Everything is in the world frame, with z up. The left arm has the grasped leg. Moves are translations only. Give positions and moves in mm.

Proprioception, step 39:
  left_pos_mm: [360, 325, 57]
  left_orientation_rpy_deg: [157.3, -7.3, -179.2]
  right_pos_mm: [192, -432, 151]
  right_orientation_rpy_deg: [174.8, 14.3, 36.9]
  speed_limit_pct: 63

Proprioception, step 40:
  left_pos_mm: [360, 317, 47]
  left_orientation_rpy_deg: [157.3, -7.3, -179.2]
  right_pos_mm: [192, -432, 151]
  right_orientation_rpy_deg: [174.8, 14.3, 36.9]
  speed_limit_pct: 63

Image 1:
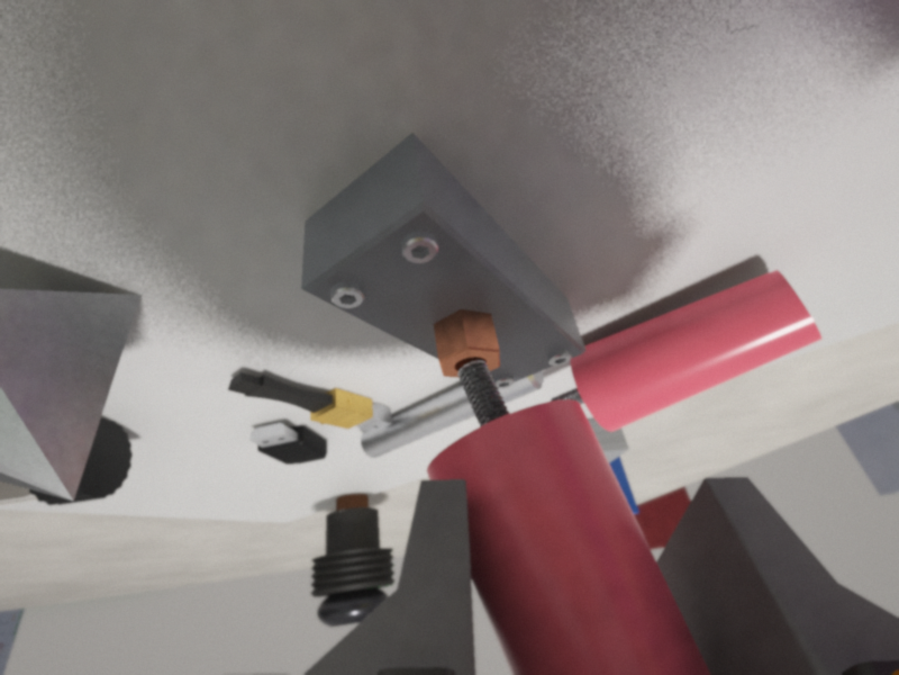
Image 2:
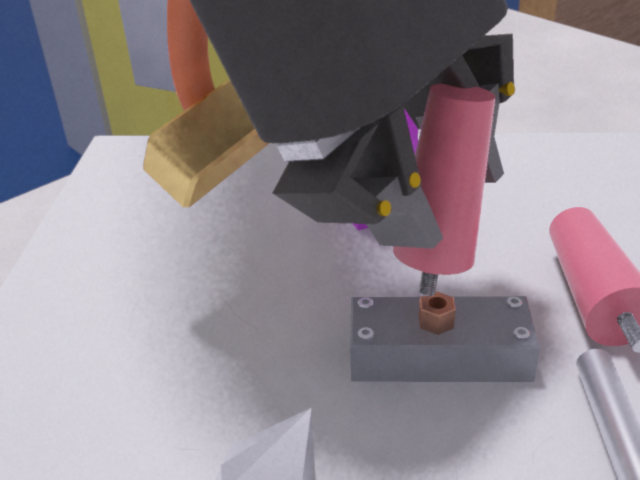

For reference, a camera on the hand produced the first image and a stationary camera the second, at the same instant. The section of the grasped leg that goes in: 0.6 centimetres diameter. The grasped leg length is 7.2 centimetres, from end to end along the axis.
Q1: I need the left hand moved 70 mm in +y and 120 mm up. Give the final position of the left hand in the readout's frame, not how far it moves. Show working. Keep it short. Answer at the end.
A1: Now at [360, 317, 47]
Move by [0, 70, 120]
x: 360 + 0 = 360
y: 317 + 70 = 387
z: 47 + 120 = 167
Answer: [360, 387, 167]
